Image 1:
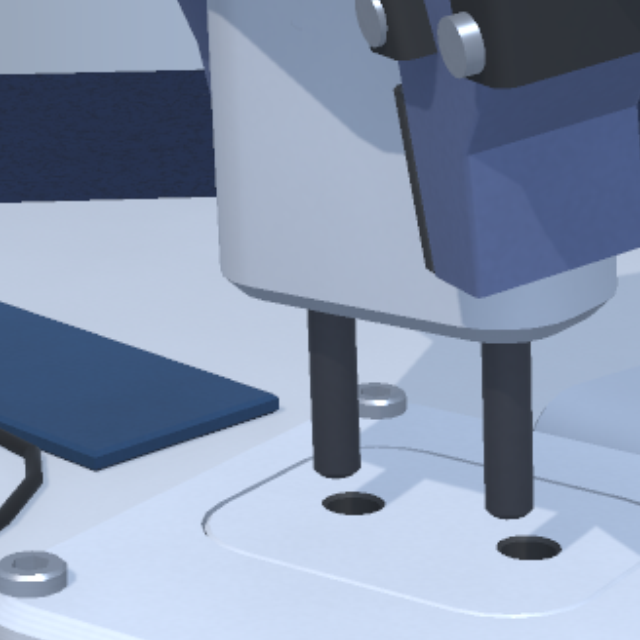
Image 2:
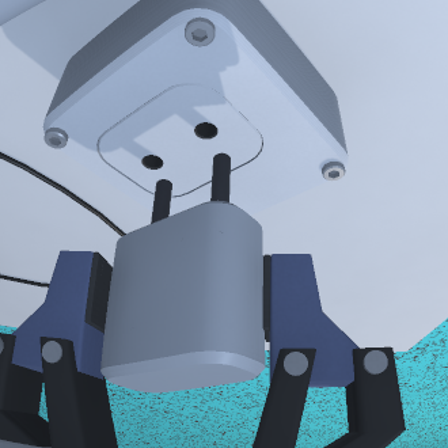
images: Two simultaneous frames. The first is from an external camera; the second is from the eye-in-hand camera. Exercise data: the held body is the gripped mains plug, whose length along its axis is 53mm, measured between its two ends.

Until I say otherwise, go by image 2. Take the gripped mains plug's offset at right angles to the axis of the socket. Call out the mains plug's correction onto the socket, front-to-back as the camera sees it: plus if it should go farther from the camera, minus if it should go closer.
-2.7 mm

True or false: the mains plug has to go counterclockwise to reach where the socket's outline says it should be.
True.

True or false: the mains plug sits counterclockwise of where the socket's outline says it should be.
False.

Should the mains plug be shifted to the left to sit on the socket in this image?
Yes

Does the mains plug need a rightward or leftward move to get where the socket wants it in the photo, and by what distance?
Leftward, 4.2 mm

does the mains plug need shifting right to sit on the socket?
no

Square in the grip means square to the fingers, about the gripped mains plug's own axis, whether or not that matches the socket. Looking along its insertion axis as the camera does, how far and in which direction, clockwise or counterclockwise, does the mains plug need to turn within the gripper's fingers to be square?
It needs to turn 30.3° clockwise in the fingers.

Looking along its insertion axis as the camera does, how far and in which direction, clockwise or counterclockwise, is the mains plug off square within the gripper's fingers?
It's 30.3° counterclockwise off square in the fingers.

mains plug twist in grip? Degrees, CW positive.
-30.3°

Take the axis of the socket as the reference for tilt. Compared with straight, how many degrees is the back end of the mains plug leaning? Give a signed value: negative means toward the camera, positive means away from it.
+2.8°

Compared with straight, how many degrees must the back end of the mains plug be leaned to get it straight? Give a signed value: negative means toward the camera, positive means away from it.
-2.8°

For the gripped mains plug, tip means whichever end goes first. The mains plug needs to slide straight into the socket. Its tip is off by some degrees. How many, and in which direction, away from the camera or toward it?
2.8 degrees, toward the camera.
